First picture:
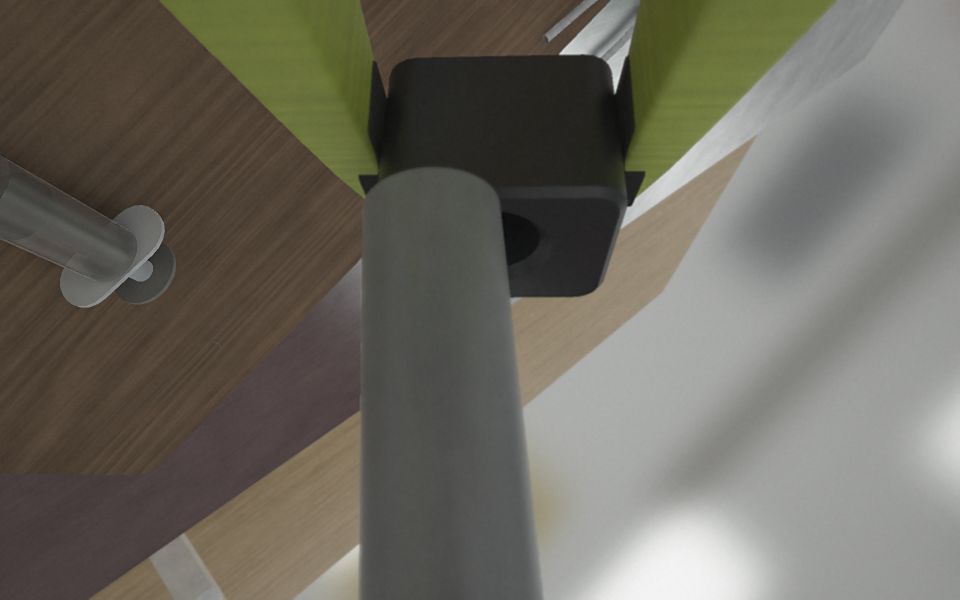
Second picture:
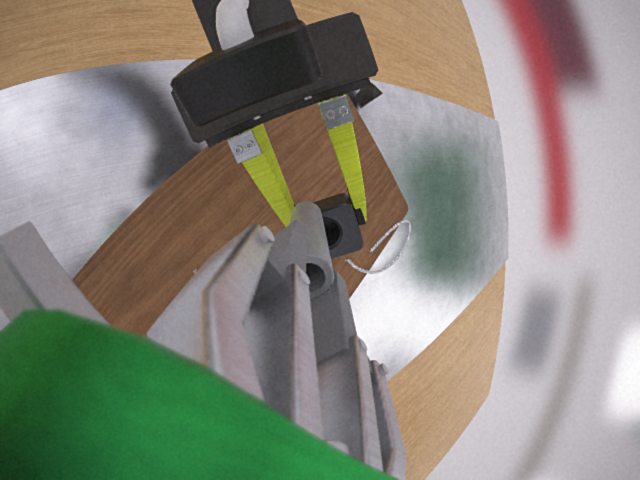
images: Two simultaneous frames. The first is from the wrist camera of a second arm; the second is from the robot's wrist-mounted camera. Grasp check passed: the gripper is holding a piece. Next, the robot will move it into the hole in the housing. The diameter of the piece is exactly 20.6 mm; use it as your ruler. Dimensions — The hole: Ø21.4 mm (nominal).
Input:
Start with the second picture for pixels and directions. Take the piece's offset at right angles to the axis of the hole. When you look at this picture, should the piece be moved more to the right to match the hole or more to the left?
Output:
right
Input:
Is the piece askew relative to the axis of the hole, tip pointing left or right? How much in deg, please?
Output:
4.5 degrees left
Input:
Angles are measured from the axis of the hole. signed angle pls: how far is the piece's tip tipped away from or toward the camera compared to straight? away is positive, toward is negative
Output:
+2.4°
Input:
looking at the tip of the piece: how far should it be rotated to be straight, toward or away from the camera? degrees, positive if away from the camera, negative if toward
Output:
-2.4°
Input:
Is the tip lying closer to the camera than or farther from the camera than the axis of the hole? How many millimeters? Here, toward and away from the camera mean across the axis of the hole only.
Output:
13.0 mm closer
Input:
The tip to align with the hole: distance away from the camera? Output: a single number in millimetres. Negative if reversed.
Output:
13.0
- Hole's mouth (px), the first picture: [480, 249]
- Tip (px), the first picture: [431, 211]
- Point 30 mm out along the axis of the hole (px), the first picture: [479, 413]
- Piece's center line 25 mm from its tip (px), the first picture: [439, 367]
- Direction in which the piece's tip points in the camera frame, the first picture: [-0.08, -0.89, 0.44]
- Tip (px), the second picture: [306, 216]
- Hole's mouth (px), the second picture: [324, 234]
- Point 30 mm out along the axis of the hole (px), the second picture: [323, 253]
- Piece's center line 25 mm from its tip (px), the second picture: [306, 228]
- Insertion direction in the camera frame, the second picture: [0.03, -0.40, 0.92]
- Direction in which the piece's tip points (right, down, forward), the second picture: [-0.05, -0.37, 0.93]
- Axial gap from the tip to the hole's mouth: 3.8 mm
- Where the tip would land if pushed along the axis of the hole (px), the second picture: [306, 214]
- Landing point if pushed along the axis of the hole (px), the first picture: [432, 190]
